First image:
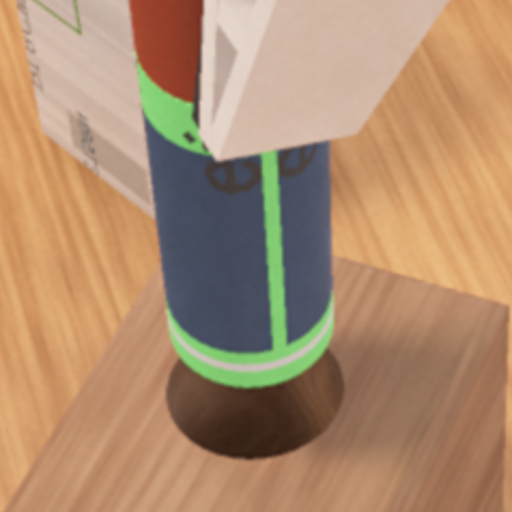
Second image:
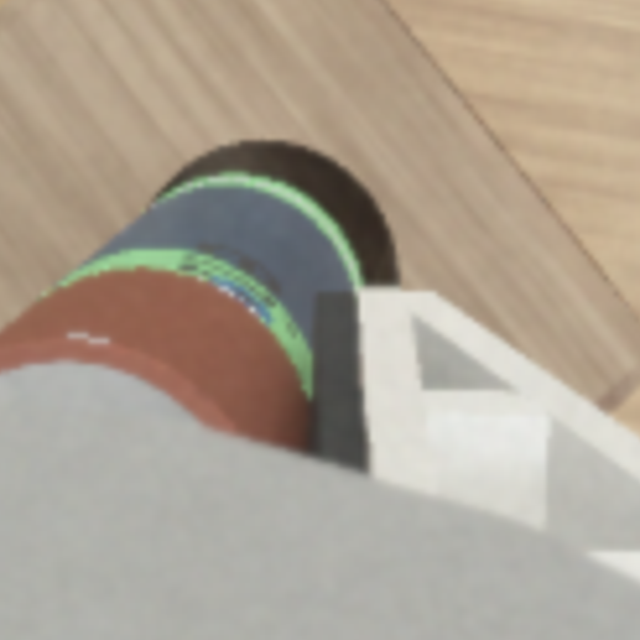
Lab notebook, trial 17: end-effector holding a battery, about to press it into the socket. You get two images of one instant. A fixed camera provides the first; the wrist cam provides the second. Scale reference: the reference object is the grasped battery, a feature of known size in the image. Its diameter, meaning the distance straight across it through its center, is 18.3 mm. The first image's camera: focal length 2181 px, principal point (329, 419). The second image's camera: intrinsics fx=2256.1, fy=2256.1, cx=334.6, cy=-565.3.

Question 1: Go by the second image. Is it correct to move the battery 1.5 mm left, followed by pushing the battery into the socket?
No. That move goes the wrong way. Tilt the battery's back end 3.7° right, pivoting on its tip. Move the battery 1.5 mm right. Then push it straight in.
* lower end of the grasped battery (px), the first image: (251, 322)
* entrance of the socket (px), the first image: (254, 388)
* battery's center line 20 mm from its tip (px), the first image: (242, 204)
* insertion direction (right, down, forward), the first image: [0.04, 0.62, 0.78]
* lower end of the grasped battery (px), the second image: (234, 311)
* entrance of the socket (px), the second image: (263, 282)
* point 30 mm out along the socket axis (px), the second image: (246, 358)
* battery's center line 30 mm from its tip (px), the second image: (175, 399)
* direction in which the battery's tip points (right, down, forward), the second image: [0.07, 0.21, 0.98]
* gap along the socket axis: 13.5 mm
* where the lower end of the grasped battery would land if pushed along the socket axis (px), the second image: (243, 280)
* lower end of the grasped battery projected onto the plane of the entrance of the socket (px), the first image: (259, 398)
